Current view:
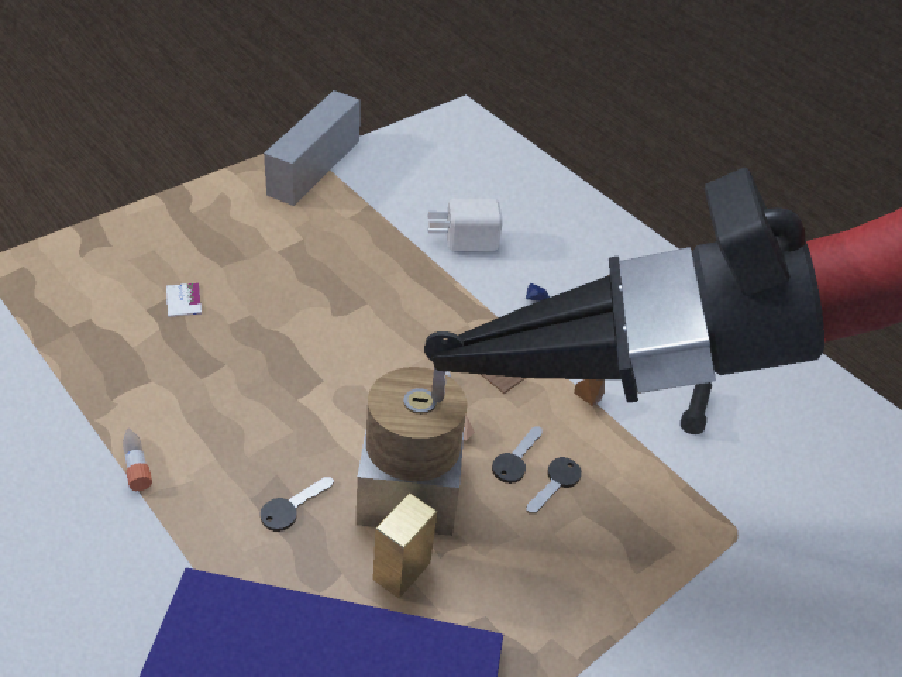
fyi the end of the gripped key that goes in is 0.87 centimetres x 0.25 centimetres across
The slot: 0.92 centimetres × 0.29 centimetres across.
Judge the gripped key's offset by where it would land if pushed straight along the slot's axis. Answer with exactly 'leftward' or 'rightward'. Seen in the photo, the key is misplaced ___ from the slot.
rightward
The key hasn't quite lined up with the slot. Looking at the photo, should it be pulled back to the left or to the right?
It should be pulled back to the left.
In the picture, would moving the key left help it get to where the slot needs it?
Yes
